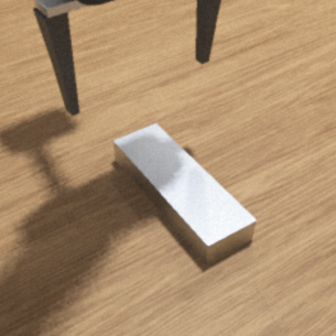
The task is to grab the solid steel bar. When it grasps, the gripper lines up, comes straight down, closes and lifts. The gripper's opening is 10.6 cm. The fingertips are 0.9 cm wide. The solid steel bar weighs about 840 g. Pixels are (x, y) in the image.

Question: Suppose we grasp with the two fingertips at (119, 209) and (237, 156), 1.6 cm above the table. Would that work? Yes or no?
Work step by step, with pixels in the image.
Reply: Way in: clear.
The fingers overlap it by 0.4 cm from their tips.
Width at the pads: 4.0 cm
Once gripped, the pads press on it head-on.
Weight: about 840 g
Center of mass: (178, 186), 0.2 cm horizontally from the middle of where it's gripped
The pads can hold that.
Answer: Yes
